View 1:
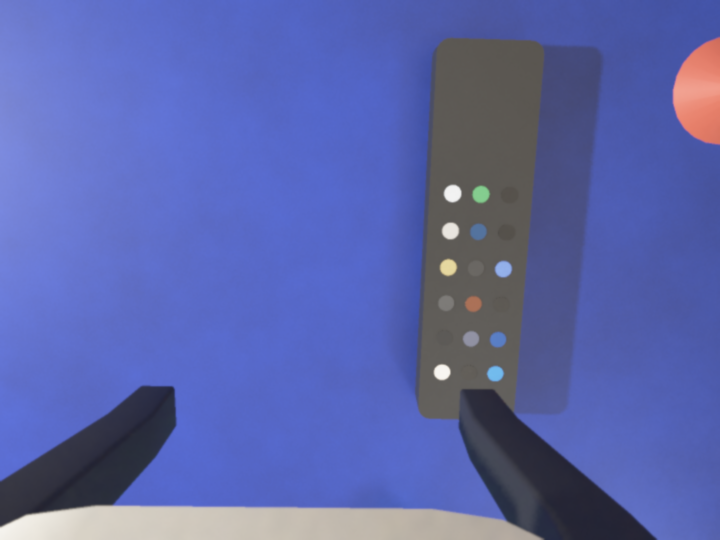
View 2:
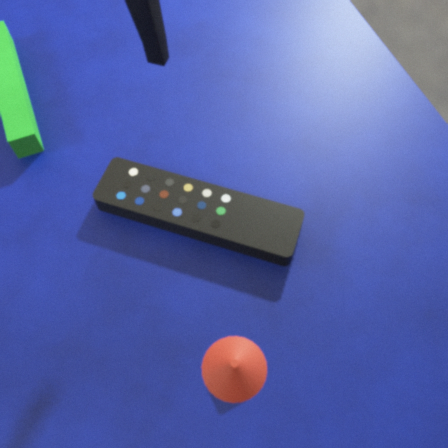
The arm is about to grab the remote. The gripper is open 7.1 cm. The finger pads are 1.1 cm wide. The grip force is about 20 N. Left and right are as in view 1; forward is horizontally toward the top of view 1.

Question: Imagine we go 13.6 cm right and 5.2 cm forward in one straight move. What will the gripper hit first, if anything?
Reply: Nothing
